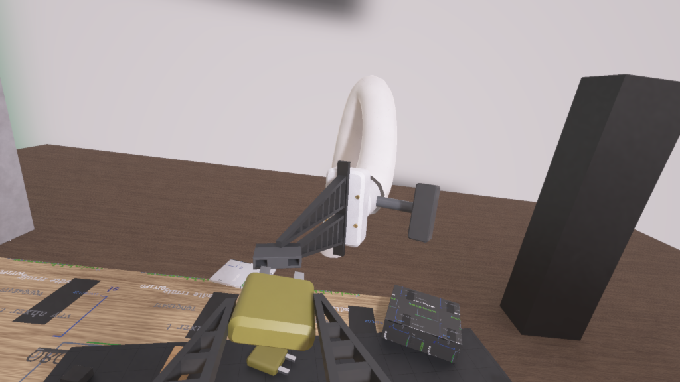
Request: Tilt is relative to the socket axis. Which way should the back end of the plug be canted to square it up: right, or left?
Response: It should be canted right.

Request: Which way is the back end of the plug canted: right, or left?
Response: It's canted left.

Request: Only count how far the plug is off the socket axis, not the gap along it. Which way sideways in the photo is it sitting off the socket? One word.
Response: right

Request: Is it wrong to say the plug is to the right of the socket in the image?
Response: No

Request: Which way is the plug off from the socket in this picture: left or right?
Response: right

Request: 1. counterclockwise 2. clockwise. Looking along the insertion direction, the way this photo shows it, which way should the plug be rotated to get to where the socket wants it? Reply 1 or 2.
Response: 1

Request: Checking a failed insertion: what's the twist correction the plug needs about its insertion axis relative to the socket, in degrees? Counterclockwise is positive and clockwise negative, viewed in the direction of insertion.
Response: 11°

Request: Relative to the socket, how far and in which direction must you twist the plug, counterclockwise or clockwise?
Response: Twist it 11° counterclockwise.

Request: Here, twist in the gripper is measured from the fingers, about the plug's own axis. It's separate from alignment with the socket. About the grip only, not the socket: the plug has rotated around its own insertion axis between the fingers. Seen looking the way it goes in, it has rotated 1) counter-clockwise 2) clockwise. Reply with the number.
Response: 2

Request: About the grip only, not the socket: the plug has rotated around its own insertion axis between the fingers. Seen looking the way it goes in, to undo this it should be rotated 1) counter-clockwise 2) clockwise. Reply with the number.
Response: 1

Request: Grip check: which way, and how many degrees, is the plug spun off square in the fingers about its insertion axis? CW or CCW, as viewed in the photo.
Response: CW 11°
